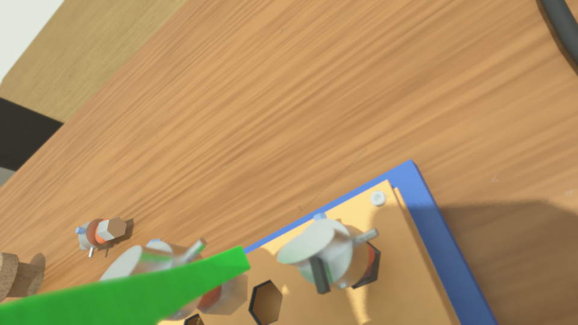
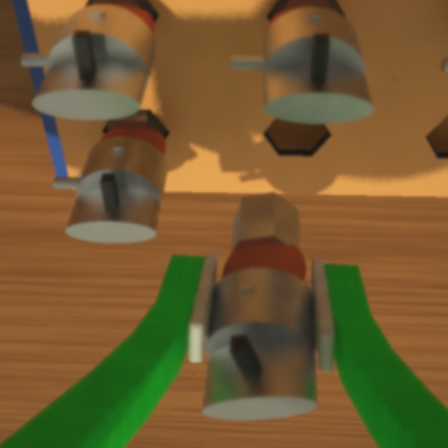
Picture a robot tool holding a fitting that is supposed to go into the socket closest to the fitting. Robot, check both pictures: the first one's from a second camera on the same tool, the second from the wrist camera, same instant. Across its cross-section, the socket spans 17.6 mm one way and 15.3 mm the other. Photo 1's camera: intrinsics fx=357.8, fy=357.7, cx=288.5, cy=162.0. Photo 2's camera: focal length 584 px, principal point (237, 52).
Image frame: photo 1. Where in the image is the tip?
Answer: (232, 290)
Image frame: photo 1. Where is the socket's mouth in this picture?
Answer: (265, 303)
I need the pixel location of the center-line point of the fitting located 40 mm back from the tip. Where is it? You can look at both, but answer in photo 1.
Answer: (125, 275)
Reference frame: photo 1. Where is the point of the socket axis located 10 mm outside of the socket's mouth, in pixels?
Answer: (248, 301)
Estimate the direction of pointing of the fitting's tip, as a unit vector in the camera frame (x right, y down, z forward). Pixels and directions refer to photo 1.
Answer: [0.56, 0.36, 0.75]
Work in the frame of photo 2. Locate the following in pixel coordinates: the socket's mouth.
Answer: (297, 134)
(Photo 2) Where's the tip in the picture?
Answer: (265, 213)
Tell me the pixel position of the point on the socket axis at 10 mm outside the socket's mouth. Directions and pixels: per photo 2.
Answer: (299, 161)
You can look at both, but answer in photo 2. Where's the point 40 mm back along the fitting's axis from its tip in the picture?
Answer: (259, 392)
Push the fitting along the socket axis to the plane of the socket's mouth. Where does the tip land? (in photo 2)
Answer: (264, 133)
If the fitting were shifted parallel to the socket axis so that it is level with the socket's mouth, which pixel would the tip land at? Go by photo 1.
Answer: (282, 296)
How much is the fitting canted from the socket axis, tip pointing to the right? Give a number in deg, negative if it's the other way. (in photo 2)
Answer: 2
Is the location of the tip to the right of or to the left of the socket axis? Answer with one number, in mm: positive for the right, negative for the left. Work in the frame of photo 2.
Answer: -8.7
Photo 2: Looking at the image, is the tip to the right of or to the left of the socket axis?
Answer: left
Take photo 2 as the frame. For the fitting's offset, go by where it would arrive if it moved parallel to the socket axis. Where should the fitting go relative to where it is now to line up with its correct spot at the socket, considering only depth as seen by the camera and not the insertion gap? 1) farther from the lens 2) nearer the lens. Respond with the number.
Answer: 1
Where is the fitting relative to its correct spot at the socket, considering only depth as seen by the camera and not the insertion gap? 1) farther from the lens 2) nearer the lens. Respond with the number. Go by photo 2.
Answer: 2
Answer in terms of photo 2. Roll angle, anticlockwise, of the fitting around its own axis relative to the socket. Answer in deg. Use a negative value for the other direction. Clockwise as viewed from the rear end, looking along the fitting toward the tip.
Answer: 17
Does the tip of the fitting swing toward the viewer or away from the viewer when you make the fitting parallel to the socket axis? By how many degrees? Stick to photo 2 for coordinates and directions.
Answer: toward, 1°
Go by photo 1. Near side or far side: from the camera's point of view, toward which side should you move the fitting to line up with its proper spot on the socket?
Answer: Far side
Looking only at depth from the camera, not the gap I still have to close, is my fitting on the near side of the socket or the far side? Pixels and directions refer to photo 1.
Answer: It's on the near side.
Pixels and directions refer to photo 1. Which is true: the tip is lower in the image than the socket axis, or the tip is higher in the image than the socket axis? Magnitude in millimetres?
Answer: higher, 3.1 mm
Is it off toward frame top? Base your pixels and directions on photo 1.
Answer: Yes
